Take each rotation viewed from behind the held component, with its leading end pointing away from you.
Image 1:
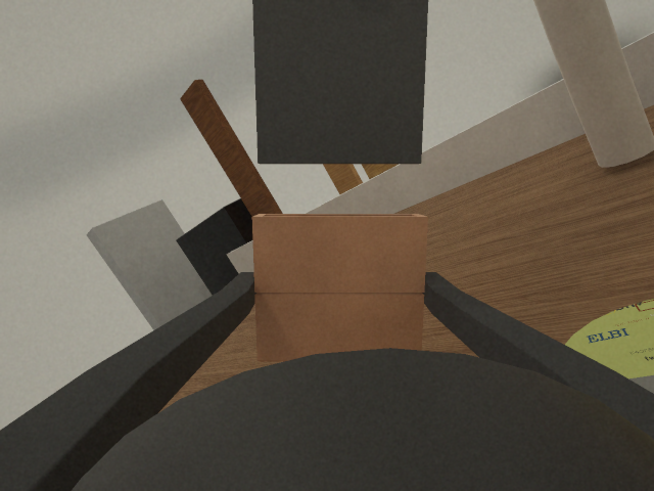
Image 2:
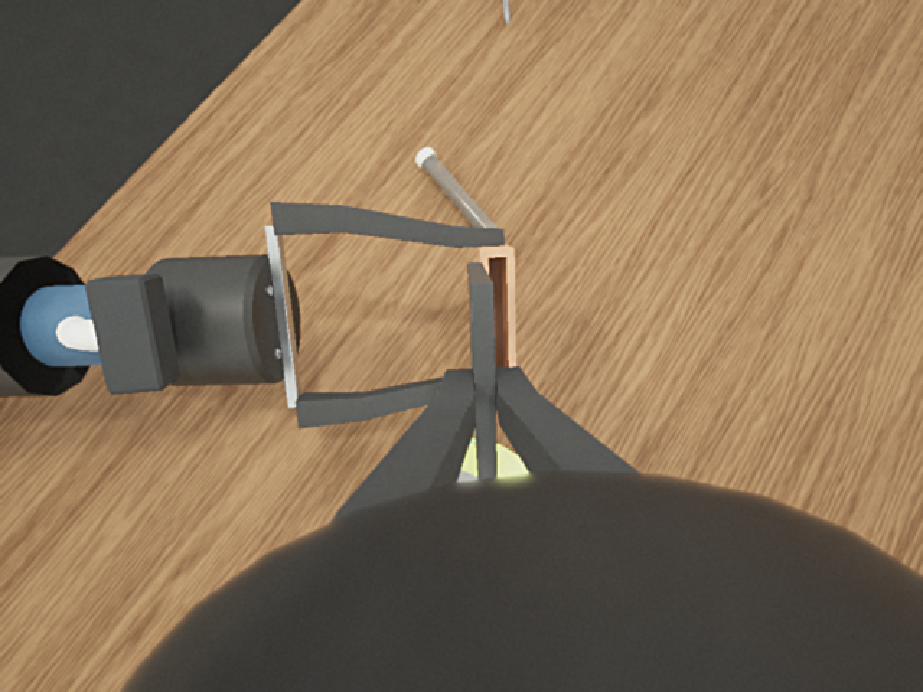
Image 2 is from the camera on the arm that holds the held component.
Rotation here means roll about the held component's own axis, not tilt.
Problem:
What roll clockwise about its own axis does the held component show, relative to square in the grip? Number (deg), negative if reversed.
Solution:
0.0
